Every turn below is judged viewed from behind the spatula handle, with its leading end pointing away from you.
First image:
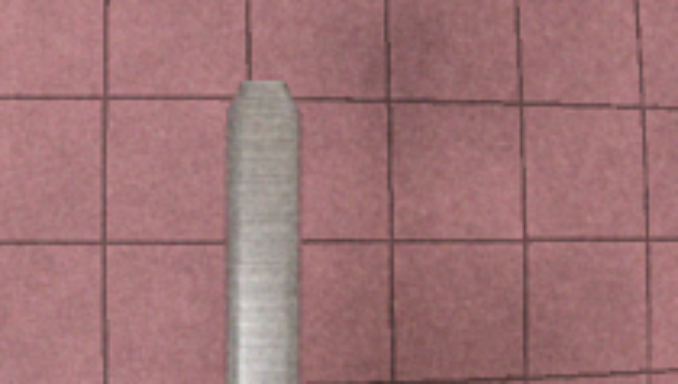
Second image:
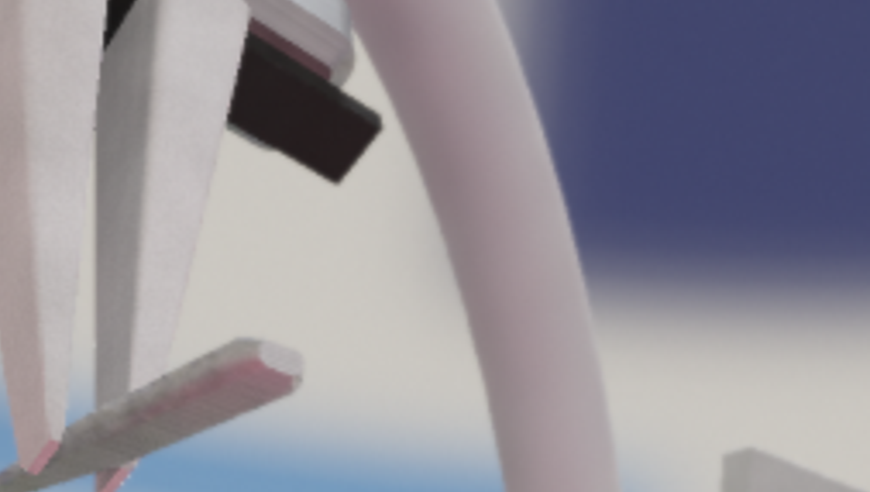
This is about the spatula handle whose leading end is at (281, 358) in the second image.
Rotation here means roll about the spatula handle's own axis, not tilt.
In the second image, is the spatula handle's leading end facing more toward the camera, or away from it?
Toward
